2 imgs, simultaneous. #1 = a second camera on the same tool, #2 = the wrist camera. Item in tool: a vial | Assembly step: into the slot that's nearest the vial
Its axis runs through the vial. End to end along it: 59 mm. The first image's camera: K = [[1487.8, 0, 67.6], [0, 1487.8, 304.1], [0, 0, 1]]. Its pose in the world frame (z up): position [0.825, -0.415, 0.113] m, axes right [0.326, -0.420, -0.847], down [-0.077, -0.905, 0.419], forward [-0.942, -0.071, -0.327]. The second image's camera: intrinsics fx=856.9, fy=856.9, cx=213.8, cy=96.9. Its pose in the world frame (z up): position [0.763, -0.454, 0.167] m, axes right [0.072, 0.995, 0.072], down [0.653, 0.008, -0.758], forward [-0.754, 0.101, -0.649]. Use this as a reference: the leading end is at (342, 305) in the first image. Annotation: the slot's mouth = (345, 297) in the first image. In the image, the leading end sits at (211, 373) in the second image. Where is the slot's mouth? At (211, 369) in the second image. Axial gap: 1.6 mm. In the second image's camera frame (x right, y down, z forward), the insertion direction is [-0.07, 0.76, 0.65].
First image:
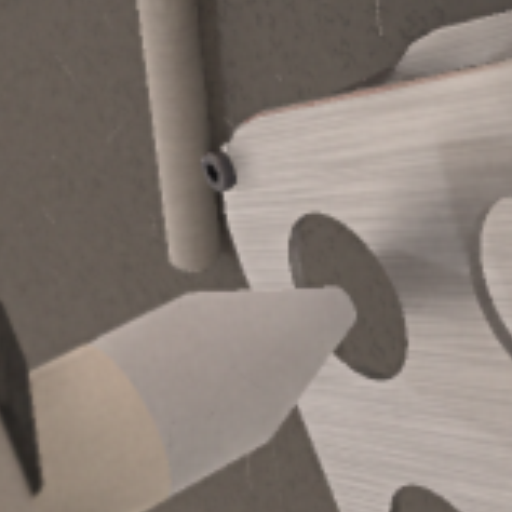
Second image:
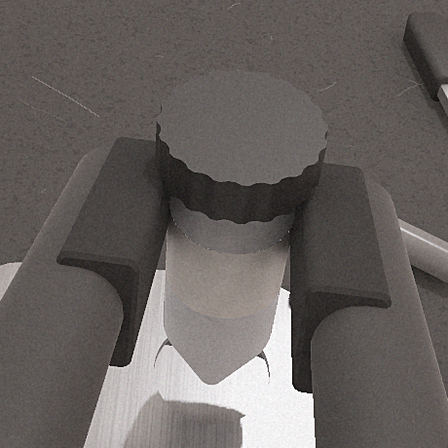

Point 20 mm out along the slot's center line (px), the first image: (196, 376)
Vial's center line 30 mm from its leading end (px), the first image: (112, 428)
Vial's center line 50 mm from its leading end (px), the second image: (236, 170)
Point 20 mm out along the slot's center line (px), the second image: (220, 301)
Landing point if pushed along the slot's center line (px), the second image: (210, 378)
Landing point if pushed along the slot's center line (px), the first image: (354, 299)
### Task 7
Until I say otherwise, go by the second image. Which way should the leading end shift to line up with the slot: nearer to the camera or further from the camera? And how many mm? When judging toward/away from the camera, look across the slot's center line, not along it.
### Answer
Further, 2 mm
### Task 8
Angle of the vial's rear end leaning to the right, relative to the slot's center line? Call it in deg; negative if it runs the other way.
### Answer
0
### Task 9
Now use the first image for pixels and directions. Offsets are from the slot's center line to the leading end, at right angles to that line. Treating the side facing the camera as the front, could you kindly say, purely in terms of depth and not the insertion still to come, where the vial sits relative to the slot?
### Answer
In front of it
